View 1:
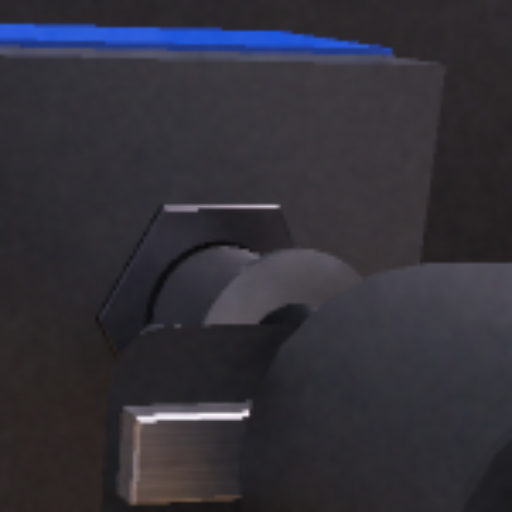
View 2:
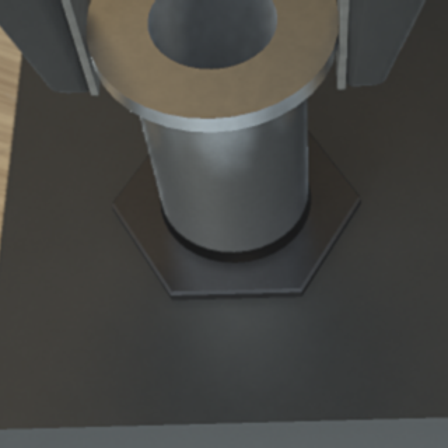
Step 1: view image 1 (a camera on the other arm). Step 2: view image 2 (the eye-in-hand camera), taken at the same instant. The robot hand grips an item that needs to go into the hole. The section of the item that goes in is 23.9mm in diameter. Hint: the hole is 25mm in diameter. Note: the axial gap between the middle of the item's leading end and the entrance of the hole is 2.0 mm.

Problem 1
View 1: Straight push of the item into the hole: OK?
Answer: Yes. It's lined up and straight, so slide it straight in.

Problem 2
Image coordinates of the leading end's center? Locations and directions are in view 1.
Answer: (218, 319)

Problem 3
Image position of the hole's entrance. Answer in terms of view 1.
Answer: (213, 317)

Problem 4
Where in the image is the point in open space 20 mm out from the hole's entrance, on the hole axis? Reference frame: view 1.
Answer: (260, 341)

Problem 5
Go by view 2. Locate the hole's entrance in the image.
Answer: (236, 199)

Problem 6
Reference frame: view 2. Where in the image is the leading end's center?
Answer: (234, 190)

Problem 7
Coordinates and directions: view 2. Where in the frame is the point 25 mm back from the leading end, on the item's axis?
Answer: (216, 52)

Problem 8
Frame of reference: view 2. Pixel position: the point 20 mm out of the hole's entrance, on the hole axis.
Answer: (222, 97)

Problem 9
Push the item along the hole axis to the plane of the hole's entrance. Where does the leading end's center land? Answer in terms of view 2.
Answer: (235, 199)

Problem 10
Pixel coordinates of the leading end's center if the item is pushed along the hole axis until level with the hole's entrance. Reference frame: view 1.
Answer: (213, 317)

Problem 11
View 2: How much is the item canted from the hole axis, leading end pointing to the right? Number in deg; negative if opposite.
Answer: 0
